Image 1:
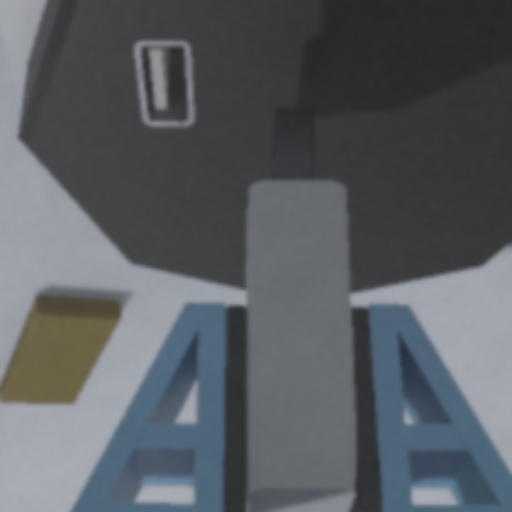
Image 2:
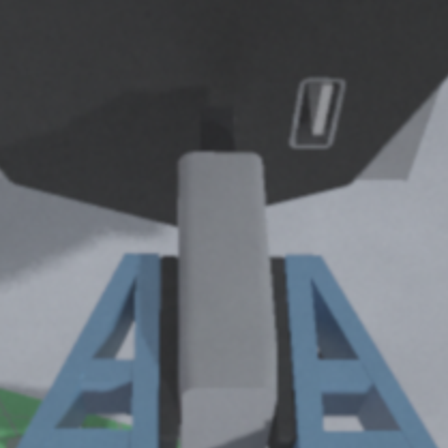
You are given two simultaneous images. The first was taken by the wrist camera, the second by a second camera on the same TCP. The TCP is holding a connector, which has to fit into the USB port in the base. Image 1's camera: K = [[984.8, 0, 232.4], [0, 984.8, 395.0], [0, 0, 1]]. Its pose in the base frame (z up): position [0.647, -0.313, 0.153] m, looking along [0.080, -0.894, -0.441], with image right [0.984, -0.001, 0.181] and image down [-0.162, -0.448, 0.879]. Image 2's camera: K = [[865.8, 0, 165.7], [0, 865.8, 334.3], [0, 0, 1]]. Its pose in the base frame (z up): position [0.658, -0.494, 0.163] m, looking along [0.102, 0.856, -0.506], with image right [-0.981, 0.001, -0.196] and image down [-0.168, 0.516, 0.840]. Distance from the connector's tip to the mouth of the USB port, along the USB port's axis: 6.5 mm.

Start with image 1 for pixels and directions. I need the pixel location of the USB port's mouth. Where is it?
[165, 85]
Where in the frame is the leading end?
[291, 139]
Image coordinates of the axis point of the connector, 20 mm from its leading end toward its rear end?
[294, 286]
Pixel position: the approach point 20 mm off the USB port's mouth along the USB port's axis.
[158, 220]
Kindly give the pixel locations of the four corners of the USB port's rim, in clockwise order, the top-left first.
[139, 44], [185, 44], [189, 122], [148, 122]
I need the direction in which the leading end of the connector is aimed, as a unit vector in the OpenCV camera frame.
[0.01, -0.92, 0.39]
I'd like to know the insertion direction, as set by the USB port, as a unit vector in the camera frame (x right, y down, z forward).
[0.01, -0.89, 0.45]
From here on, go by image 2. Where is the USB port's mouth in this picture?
[316, 114]
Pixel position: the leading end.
[215, 138]
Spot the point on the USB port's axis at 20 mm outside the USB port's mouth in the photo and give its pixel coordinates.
[328, 222]
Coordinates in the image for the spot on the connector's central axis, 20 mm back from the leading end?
[219, 246]
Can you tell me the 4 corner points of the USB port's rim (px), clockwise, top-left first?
[304, 81], [342, 81], [327, 145], [293, 145]
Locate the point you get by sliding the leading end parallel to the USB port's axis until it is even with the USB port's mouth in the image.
[214, 104]
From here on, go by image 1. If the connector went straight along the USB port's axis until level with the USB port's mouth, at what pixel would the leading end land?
[290, 97]
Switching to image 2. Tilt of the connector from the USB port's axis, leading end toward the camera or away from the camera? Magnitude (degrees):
away, 3 degrees
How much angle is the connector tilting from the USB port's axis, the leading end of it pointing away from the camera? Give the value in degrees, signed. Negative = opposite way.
3
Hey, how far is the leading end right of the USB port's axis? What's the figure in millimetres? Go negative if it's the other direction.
-15
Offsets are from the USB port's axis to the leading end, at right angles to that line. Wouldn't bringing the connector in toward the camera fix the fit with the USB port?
No
